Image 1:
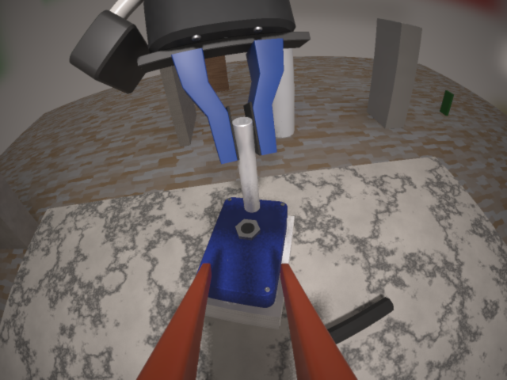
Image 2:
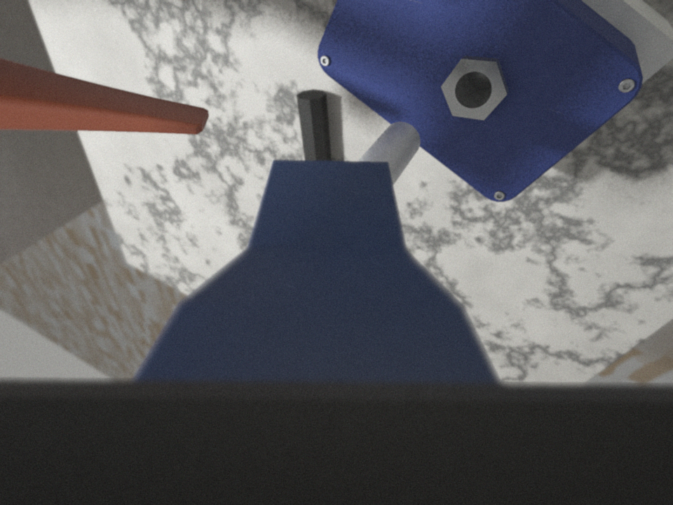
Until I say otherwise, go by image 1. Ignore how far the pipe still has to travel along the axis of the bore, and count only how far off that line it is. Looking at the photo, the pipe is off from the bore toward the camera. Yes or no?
Yes

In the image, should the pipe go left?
Yes

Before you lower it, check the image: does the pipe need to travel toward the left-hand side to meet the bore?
Yes

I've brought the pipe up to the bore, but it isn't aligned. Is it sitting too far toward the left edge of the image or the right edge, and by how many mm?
The right edge, 6.2 mm
